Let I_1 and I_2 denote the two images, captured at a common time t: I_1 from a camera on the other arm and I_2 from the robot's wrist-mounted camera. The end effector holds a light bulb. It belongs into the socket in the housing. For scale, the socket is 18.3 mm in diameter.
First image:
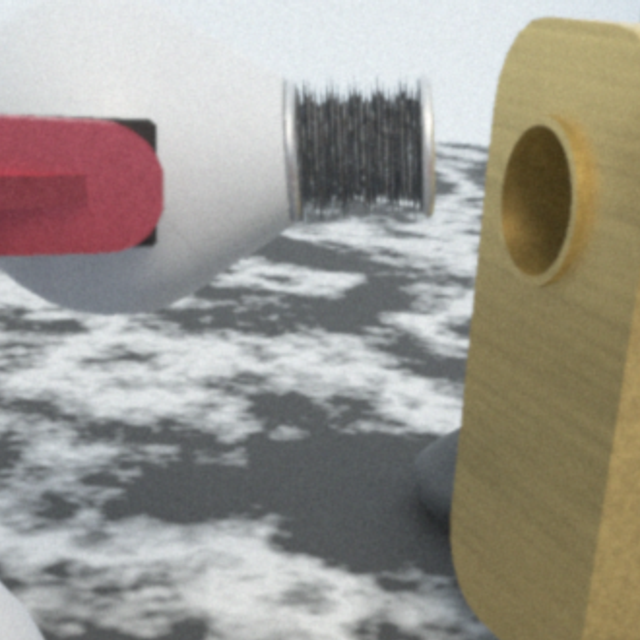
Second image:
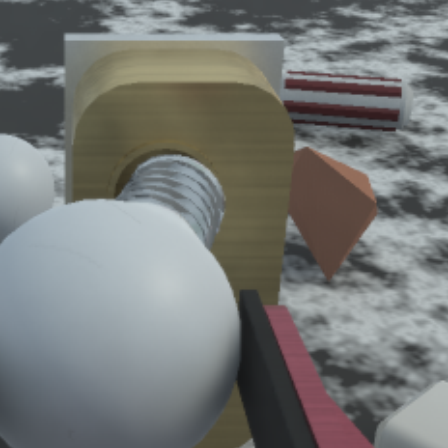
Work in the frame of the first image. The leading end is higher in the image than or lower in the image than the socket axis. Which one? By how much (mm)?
6.2 mm higher
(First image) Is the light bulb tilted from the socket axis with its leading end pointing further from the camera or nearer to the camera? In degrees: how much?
22° nearer
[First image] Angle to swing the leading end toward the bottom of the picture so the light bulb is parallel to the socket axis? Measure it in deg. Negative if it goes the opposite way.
3
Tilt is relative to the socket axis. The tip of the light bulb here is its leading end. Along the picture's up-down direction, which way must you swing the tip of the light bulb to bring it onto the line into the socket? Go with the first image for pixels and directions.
Downward
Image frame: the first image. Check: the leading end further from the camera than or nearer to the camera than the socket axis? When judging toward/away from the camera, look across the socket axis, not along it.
nearer
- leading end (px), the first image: [431, 146]
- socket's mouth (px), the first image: [534, 201]
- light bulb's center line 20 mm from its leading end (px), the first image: [263, 153]
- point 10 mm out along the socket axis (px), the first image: [462, 201]
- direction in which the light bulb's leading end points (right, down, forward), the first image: [1.00, -0.04, 0.00]
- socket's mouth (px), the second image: [163, 195]
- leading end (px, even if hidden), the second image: [177, 197]
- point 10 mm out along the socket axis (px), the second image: [169, 218]
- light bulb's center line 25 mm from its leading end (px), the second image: [132, 280]
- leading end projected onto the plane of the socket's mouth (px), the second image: [168, 163]
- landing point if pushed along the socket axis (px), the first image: [543, 149]
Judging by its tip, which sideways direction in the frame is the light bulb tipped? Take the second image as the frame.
Right
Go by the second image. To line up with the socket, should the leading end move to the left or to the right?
left
